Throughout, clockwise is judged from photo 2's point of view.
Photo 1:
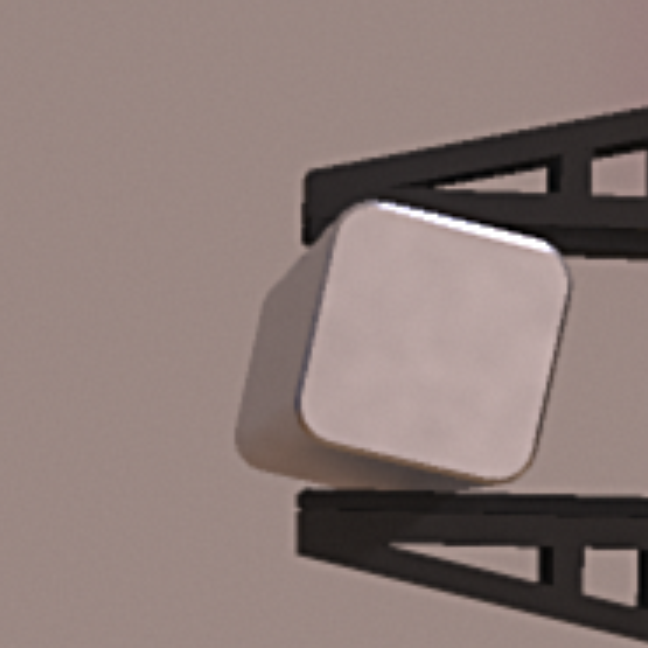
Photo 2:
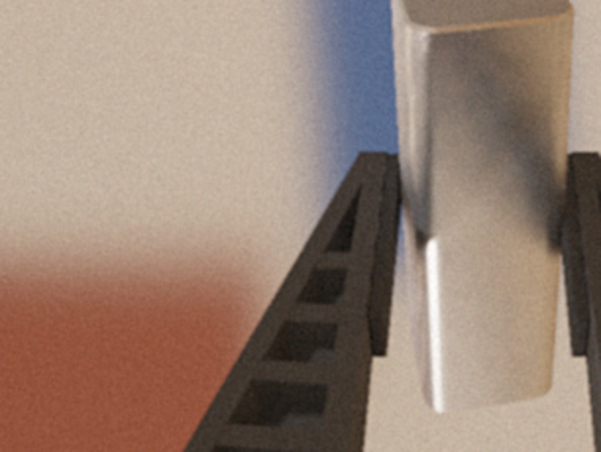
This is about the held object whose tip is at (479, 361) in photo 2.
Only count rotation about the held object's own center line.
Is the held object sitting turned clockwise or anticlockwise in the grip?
anticlockwise
